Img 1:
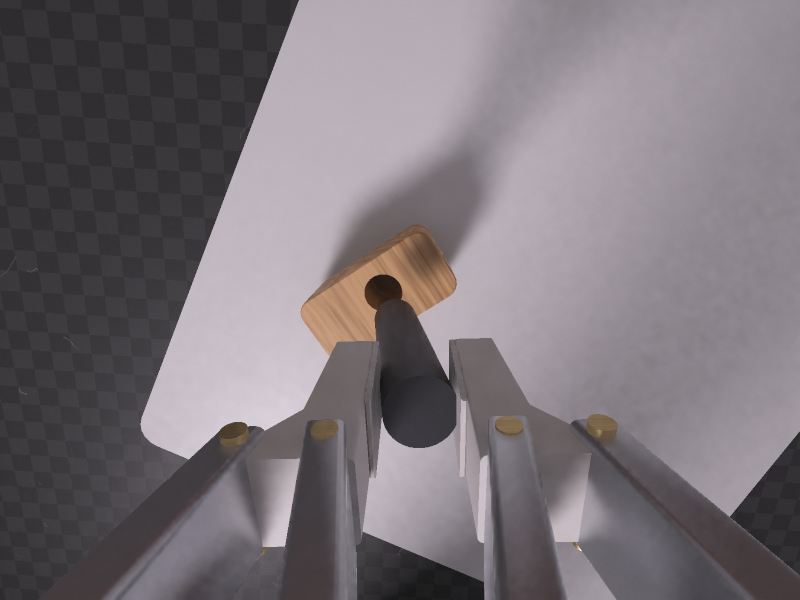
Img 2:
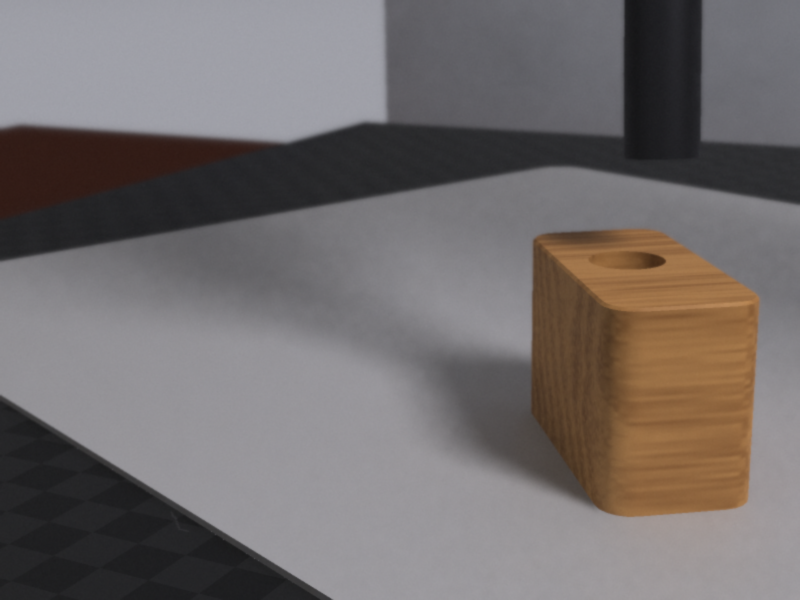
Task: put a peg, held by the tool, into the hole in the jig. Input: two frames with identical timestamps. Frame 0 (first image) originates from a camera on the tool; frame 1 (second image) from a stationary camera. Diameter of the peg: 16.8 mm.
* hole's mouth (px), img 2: (627, 260)
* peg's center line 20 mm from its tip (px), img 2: (662, 66)

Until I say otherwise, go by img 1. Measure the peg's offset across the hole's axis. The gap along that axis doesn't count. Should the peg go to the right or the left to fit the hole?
It should go to the left.
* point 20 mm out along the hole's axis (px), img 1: (380, 304)
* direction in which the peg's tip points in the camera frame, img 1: [-0.09, -0.20, 0.98]
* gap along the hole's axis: 22.5 mm

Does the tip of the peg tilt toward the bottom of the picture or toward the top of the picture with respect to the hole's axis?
down
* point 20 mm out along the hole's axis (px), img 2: (629, 171)
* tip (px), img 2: (661, 157)
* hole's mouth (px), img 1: (383, 293)
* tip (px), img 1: (395, 319)
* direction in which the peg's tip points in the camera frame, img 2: [0.02, 0.99, 0.16]
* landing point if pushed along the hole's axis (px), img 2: (658, 256)
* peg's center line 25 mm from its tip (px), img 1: (400, 336)
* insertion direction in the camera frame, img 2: [0.02, 0.96, 0.27]
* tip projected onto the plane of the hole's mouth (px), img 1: (397, 305)

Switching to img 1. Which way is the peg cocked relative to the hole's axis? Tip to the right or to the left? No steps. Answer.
left

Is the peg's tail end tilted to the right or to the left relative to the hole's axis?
right

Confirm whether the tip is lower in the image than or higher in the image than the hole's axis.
lower

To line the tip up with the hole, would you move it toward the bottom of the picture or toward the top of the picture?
up
